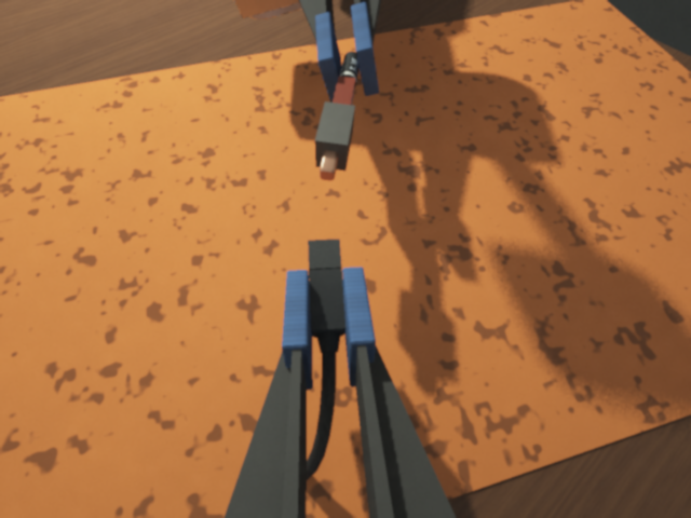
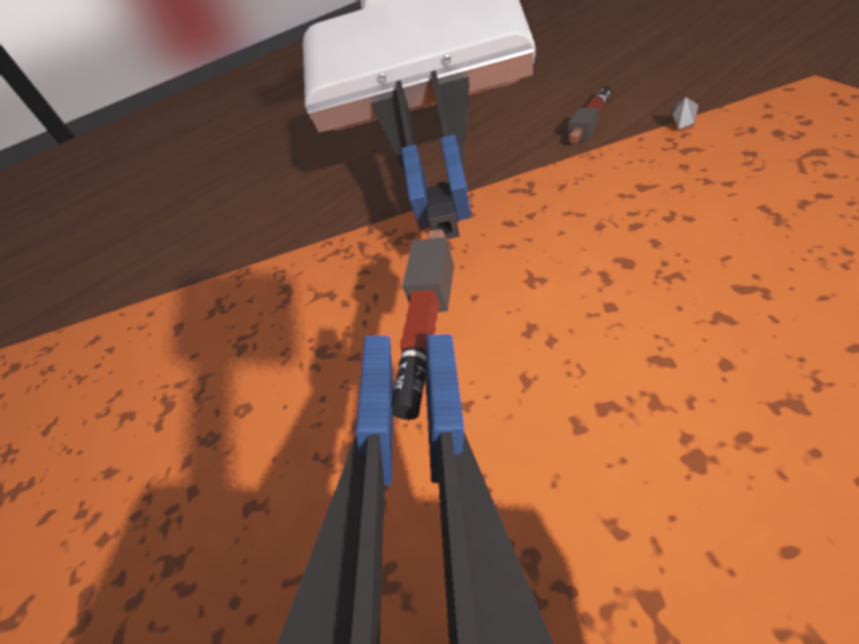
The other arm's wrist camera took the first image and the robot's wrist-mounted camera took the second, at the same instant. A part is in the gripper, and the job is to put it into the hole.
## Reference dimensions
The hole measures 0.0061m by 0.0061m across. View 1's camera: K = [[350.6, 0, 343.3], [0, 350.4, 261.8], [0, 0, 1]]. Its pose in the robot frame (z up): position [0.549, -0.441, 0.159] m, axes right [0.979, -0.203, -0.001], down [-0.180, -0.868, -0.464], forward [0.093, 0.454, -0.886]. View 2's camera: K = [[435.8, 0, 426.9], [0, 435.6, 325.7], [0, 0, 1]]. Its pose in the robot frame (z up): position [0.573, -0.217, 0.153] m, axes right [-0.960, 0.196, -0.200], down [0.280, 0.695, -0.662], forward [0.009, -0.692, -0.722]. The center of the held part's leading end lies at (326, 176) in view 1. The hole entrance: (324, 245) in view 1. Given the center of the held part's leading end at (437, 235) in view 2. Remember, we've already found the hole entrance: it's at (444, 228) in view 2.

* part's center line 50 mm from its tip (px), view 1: (345, 91)
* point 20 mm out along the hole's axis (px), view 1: (321, 199)
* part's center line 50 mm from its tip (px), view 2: (417, 341)
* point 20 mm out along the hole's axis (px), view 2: (448, 252)
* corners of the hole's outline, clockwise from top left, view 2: (436, 224), (450, 220), (453, 233), (439, 236)
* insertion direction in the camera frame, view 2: [-0.04, -0.65, 0.76]
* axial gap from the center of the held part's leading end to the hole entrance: 23.5 mm
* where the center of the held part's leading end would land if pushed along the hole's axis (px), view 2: (434, 207)
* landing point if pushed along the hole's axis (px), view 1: (329, 232)

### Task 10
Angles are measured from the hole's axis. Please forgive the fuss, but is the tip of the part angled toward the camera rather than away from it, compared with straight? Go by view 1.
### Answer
Yes

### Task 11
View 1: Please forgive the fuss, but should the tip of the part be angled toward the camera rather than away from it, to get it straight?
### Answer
No

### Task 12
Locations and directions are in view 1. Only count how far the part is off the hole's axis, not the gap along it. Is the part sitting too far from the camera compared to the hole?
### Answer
No

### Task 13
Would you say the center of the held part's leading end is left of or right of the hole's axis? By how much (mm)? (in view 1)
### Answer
right, 2.4 mm

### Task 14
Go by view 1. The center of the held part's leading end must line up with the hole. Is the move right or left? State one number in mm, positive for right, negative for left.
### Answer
-2.4

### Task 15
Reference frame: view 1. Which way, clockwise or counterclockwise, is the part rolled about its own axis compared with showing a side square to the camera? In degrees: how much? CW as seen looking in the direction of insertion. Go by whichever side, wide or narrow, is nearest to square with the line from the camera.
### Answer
Unclear from this view: probably between 37 degrees clockwise and 4 degrees clockwise. A closer look or another angle would help.
